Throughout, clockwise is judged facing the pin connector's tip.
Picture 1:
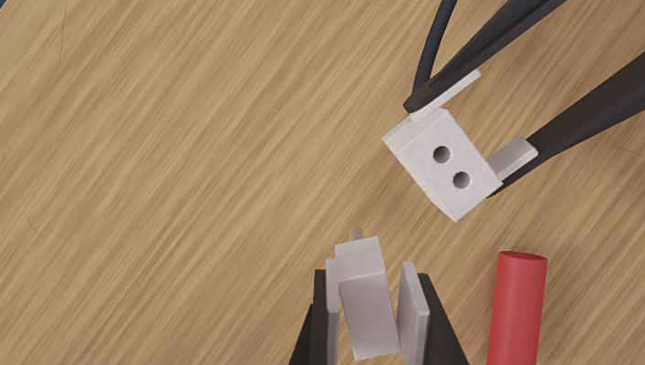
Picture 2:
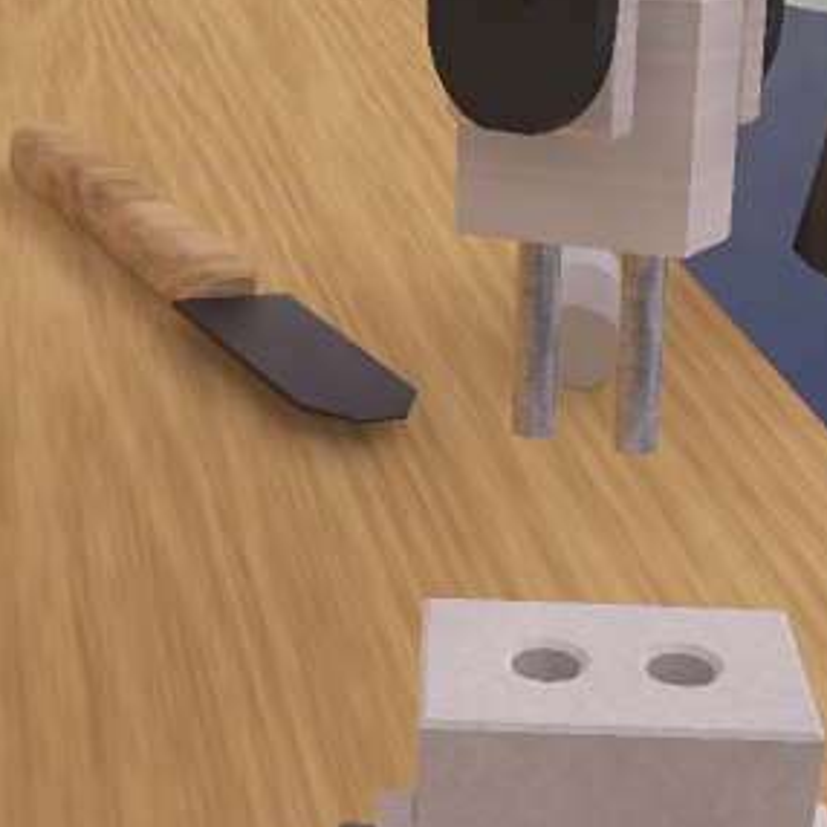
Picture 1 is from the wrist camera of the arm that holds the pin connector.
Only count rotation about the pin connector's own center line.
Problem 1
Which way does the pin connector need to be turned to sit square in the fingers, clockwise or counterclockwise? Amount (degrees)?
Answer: Counterclockwise, 15°
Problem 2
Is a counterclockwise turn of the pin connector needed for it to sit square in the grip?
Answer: Yes
